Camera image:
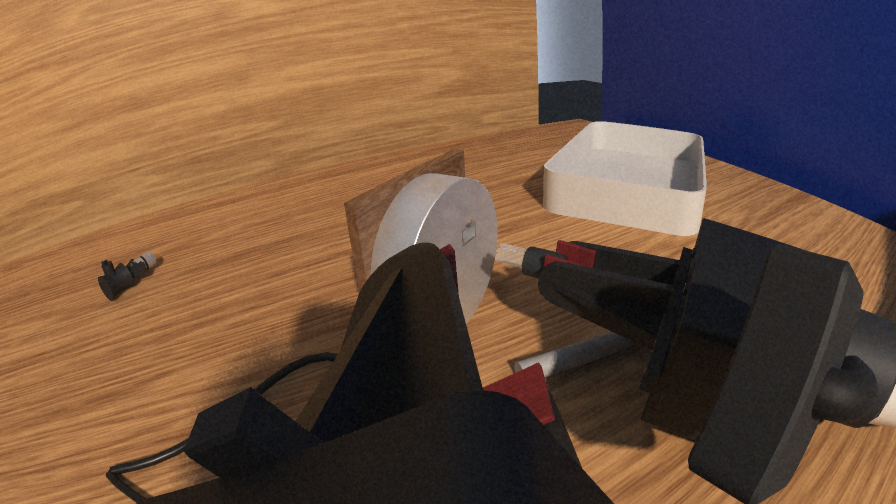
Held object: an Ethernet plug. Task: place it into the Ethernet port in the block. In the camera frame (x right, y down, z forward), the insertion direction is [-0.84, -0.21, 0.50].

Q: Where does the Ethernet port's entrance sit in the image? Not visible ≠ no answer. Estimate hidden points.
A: [469, 233]
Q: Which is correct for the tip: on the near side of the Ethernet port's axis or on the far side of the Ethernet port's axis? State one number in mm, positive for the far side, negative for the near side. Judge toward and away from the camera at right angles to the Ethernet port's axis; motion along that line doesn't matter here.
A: 4.1
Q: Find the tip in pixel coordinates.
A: [500, 254]
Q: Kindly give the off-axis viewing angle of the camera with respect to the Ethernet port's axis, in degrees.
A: 62°
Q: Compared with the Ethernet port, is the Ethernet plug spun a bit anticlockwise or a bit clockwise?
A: clockwise
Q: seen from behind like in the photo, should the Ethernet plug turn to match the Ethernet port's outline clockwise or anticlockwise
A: anticlockwise
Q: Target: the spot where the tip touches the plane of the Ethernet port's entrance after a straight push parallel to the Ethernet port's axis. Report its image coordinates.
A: [469, 246]
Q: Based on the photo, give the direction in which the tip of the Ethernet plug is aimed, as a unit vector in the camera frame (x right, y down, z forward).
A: [-0.84, -0.21, 0.50]
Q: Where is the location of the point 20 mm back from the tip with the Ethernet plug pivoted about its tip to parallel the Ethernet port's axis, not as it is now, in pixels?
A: [536, 262]
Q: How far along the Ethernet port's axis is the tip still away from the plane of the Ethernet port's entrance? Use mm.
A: 18.0 mm
